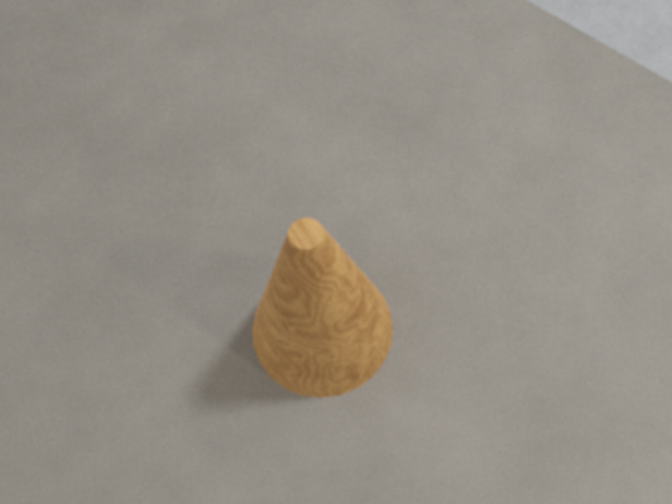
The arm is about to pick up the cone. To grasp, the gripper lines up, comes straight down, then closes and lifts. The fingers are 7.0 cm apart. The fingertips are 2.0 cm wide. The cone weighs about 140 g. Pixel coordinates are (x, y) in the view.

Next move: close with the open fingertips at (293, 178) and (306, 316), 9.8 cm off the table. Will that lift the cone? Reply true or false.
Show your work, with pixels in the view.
Way in: clear.
The fingers overlap it by 1.9 cm from their tips.
Width at the pads: 2.4 cm
Once gripped, the pads press on it about 15° from head-on.
Weight: about 140 g
Center of mass: (318, 305), 0.3 cm horizontally from the middle of where it's gripped
The pads can hold that.
Answer: true
